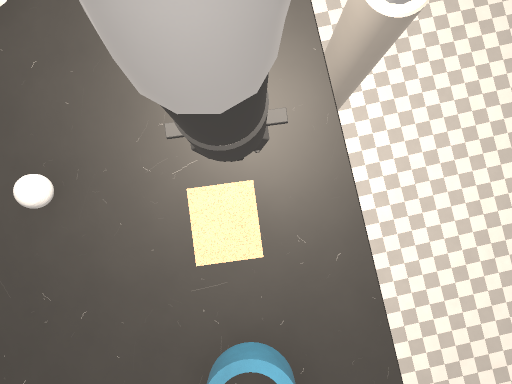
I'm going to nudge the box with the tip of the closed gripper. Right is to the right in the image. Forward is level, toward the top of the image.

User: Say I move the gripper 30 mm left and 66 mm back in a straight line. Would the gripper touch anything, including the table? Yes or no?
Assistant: Yes
